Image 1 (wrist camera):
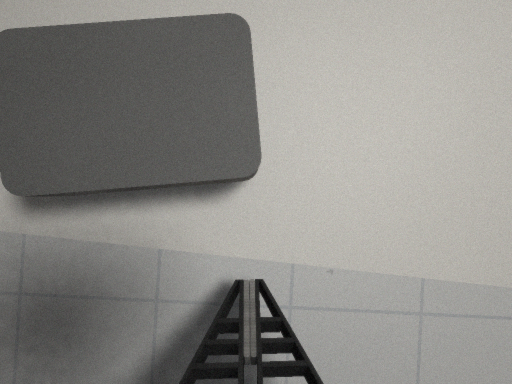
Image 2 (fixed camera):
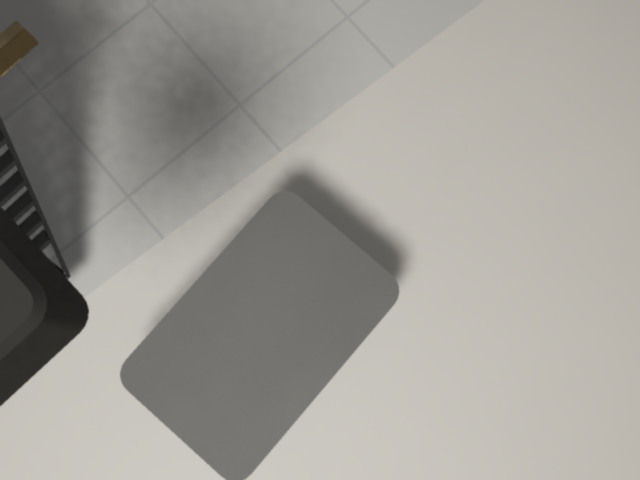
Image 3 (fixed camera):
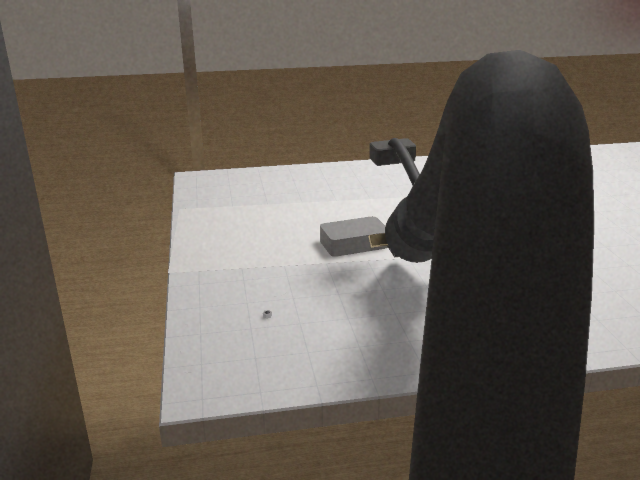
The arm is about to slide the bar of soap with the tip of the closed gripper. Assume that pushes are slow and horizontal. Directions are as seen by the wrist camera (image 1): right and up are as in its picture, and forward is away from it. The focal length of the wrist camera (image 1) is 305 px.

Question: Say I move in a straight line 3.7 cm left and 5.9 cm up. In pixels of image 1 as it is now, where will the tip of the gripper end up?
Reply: (154, 134)

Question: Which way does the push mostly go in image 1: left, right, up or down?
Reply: up

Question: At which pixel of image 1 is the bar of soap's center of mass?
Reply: (140, 113)

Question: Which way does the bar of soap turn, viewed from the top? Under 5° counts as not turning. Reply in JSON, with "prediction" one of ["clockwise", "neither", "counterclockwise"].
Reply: {"prediction": "neither"}
